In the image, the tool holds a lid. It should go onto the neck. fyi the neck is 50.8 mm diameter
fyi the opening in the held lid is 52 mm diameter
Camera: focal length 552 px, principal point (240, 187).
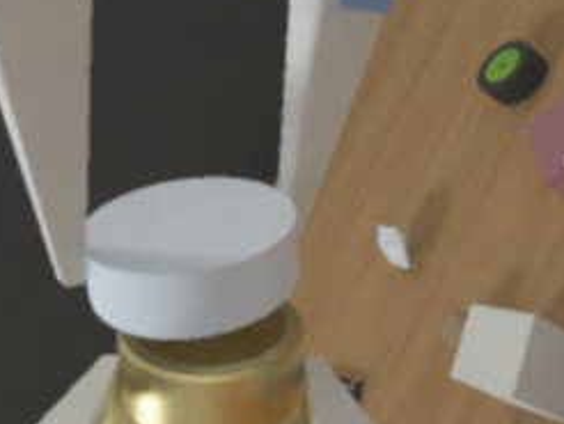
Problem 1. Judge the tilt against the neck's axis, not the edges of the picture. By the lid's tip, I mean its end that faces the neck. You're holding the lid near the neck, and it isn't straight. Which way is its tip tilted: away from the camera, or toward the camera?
away
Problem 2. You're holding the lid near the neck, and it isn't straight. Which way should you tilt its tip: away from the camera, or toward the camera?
toward
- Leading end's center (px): (195, 274)
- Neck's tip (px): (211, 320)
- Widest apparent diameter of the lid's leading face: 209 px
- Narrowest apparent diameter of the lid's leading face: 108 px
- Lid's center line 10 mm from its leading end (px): (191, 241)
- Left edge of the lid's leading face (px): (92, 286)
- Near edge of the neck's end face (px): (214, 375)
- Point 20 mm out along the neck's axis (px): (210, 253)
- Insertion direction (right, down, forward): [0.00, 0.95, 0.31]
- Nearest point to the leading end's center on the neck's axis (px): (210, 276)
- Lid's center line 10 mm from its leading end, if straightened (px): (194, 240)
